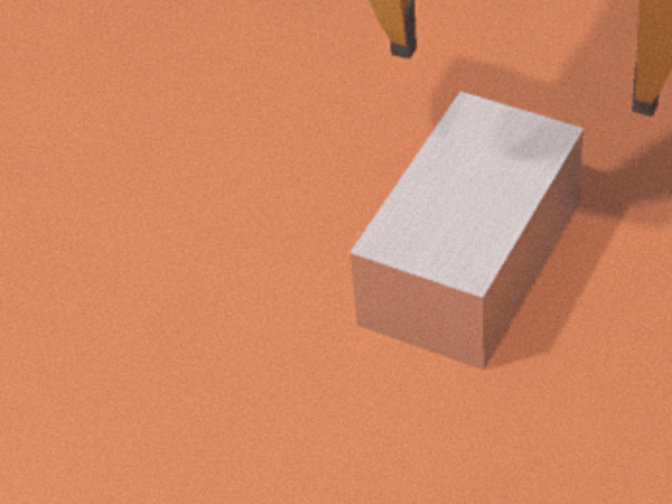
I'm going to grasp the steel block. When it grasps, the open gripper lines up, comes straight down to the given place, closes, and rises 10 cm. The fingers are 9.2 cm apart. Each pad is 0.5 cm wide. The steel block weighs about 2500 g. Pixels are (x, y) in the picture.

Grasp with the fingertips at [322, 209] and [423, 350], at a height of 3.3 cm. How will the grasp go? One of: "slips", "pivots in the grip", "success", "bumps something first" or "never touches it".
slips
